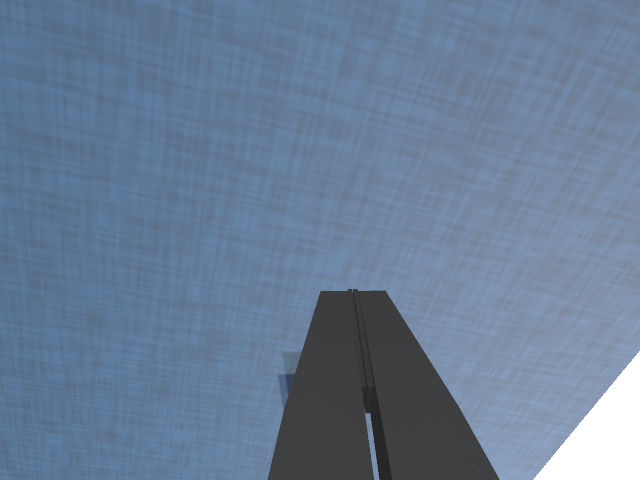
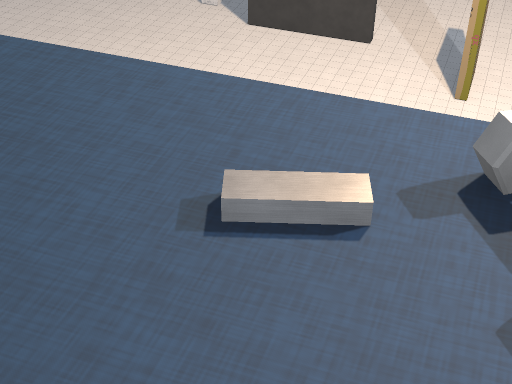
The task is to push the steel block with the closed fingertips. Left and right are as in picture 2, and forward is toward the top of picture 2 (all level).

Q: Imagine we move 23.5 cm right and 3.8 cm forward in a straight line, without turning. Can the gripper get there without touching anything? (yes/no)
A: yes
